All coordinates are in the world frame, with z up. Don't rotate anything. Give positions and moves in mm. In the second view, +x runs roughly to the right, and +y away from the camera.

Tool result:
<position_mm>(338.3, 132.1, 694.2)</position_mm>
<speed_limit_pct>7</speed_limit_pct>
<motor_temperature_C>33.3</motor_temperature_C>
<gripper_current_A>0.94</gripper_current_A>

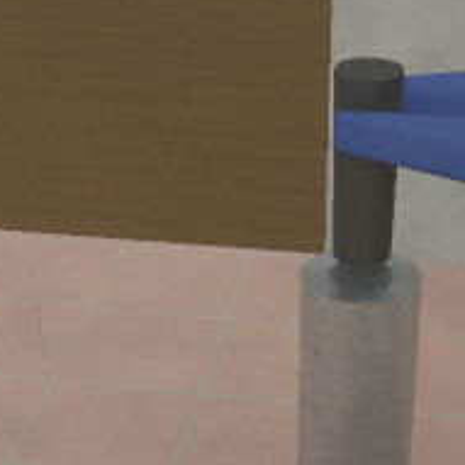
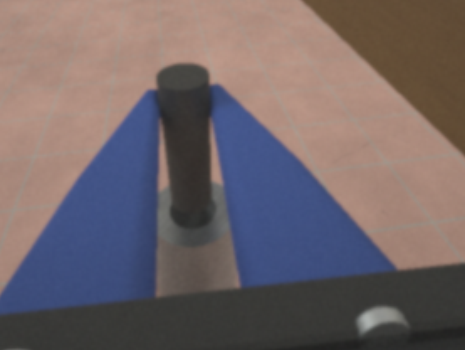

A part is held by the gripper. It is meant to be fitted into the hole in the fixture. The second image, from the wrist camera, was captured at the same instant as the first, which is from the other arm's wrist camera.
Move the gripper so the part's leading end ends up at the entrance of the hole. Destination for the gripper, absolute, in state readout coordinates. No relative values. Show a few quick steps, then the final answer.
Now at (338.3, 132.1, 694.2)
Move by (0.1, -0.1, -4.3)
x: 338.3 + 0.1 = 338.4
y: 132.1 - 0.1 = 132.0
z: 694.2 - 4.3 = 689.9
So: (338.4, 132.0, 689.9)
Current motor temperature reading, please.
33.3 C
